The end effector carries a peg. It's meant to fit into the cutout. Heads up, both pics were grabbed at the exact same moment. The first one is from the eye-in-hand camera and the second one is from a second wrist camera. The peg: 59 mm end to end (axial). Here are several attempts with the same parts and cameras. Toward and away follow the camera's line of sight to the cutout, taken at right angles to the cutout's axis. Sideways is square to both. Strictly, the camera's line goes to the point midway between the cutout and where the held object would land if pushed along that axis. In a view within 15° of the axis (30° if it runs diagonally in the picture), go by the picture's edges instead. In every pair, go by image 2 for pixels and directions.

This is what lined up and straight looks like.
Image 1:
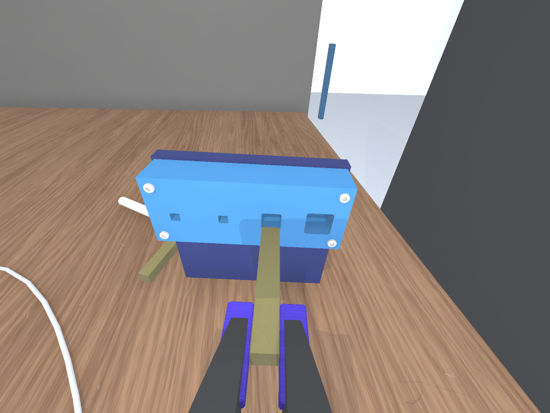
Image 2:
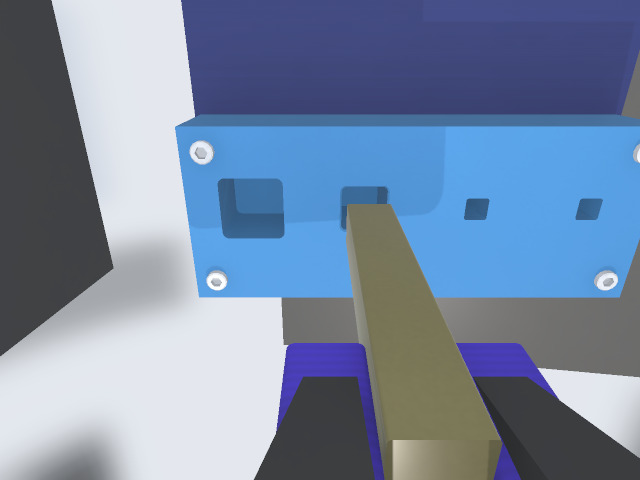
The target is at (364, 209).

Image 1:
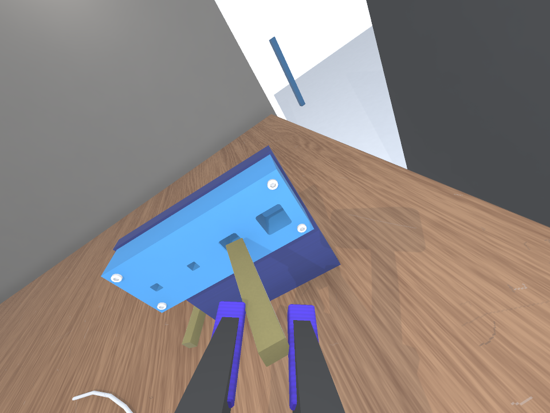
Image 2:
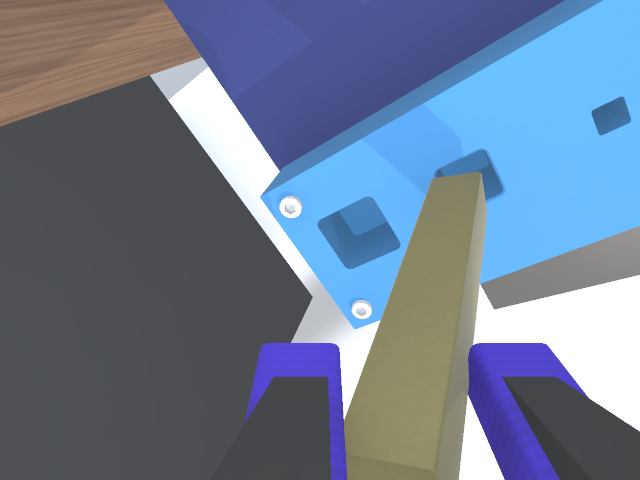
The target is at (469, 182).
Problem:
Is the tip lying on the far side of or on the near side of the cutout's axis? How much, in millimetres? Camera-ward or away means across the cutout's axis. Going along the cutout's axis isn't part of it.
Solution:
Far side, 0.1 mm
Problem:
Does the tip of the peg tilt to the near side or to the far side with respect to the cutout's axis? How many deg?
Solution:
Near side, 1°
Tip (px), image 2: (459, 196)

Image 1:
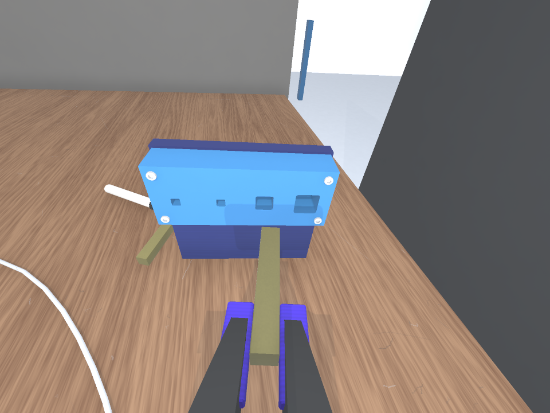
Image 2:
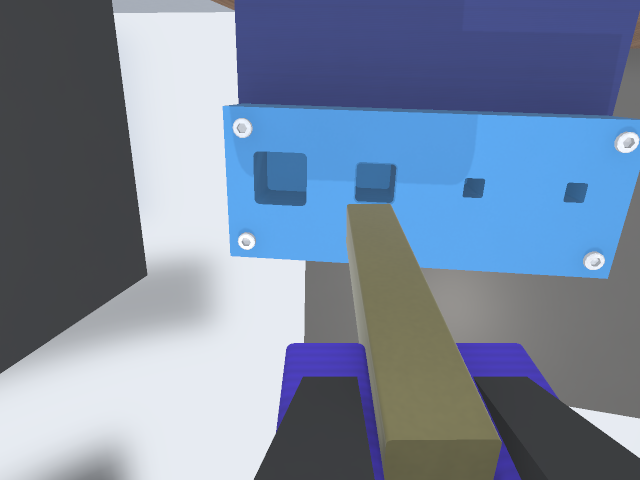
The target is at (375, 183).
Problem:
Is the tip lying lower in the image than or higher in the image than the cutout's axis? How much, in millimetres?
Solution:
Lower, 2.9 mm
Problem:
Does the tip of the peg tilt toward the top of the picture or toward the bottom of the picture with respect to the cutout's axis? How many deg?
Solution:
Up, 4°
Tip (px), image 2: (368, 224)

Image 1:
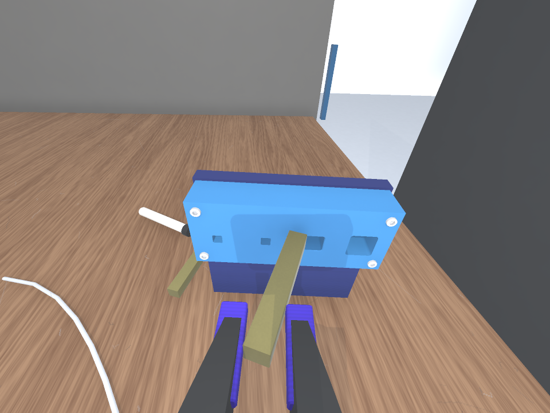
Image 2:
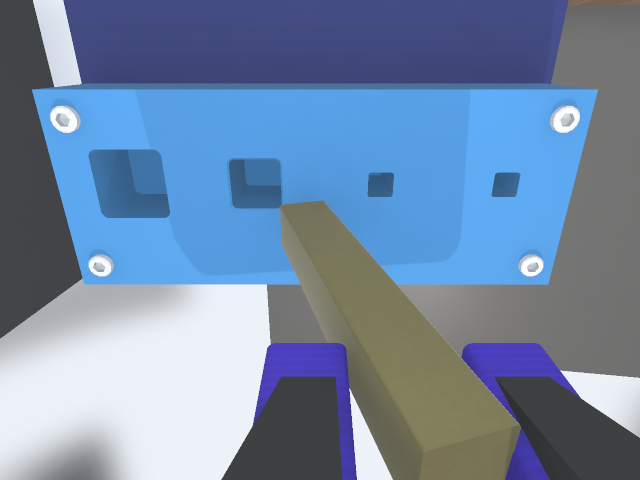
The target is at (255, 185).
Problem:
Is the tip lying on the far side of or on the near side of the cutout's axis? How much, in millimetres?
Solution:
Far side, 3.8 mm
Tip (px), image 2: (302, 223)

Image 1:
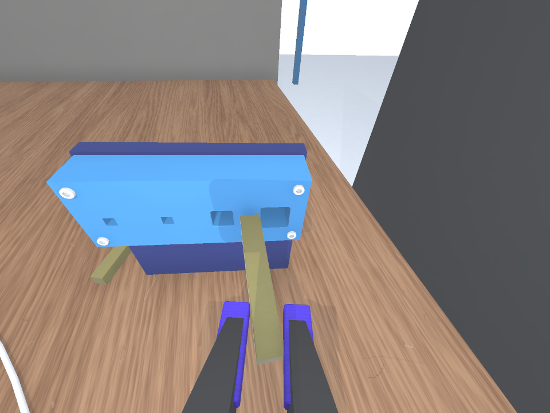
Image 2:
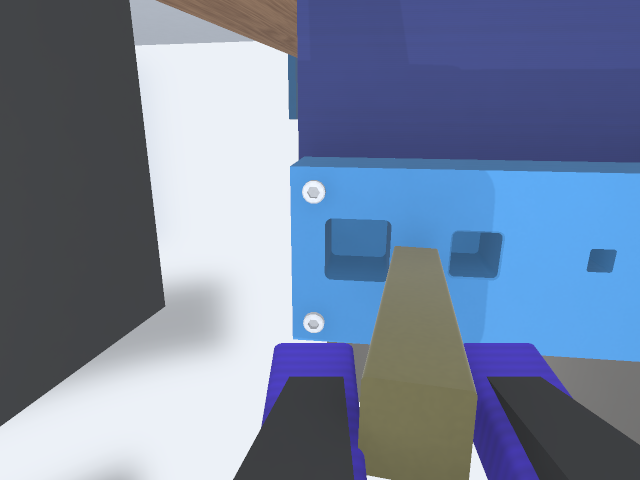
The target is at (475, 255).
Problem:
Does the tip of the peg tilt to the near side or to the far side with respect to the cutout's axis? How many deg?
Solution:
Far side, 9°
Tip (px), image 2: (414, 268)
